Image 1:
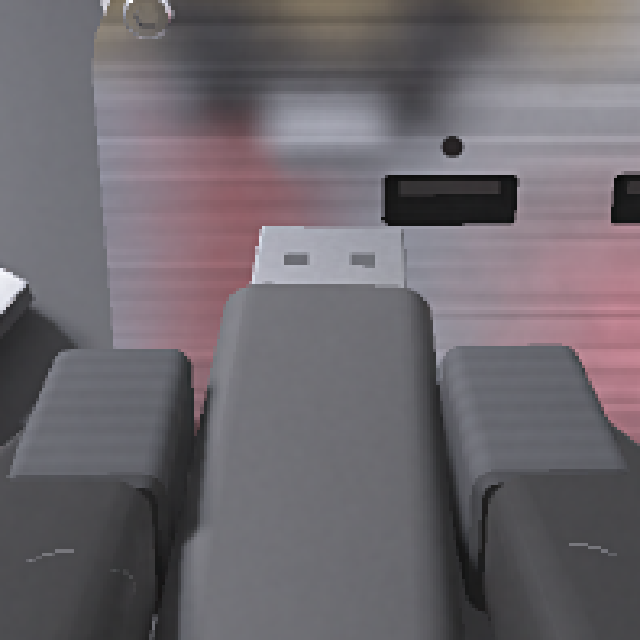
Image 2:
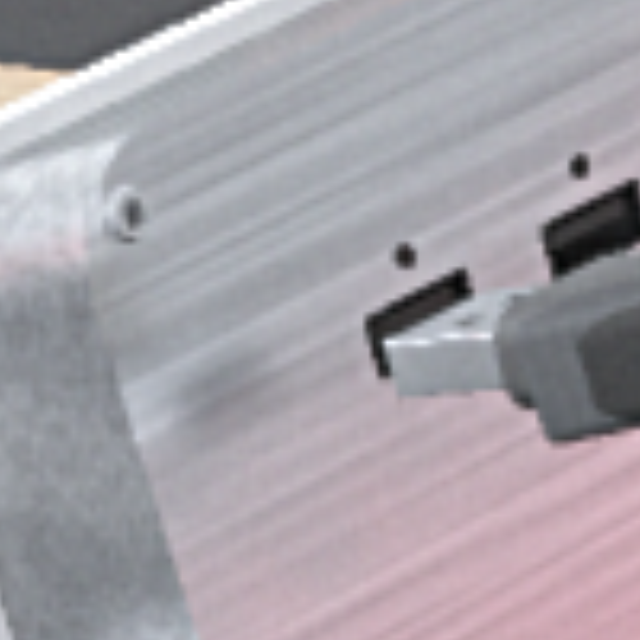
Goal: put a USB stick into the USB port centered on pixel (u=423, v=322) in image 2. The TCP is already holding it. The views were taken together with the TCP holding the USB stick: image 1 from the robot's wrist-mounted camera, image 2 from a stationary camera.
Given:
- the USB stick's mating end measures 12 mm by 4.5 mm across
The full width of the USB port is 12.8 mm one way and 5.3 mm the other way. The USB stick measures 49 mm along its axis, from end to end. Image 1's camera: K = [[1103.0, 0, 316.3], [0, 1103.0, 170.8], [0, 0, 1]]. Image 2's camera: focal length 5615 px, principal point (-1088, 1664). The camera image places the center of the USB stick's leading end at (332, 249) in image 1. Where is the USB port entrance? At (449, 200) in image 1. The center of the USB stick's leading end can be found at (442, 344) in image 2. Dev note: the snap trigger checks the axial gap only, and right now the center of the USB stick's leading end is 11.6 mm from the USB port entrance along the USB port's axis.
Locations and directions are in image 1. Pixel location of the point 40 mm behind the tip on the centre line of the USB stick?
(310, 624)
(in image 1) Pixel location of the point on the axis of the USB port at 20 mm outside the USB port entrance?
(478, 298)
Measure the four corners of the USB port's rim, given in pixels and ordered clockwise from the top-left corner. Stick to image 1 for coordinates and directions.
(383, 174), (518, 173), (515, 225), (382, 225)
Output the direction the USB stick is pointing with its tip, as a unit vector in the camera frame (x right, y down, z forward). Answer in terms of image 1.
[0.04, -0.42, 0.91]
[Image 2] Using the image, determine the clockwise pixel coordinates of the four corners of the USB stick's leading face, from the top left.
(381, 343), (487, 289), (501, 345), (395, 400)
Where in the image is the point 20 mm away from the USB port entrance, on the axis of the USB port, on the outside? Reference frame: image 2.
(622, 281)
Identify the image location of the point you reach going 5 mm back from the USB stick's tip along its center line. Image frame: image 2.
(491, 339)
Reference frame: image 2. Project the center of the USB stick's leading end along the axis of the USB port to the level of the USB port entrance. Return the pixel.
(328, 367)
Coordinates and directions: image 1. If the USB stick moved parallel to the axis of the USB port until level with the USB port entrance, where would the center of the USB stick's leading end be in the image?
(330, 197)
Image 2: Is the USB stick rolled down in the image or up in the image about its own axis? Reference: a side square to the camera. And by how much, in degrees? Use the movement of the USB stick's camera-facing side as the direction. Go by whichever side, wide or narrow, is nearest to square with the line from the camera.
Down, 15.7 degrees
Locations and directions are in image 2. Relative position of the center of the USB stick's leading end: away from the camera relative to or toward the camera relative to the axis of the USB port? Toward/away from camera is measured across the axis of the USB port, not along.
Toward
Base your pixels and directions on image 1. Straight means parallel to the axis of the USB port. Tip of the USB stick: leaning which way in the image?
Right
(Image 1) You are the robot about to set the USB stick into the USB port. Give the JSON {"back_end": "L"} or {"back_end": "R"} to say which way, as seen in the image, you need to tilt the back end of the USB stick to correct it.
{"back_end": "R"}
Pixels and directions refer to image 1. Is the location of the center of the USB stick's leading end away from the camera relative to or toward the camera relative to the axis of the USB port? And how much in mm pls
Toward, 2.2 mm
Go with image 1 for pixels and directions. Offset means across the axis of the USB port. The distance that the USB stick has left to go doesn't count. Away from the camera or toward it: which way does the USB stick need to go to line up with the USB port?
away
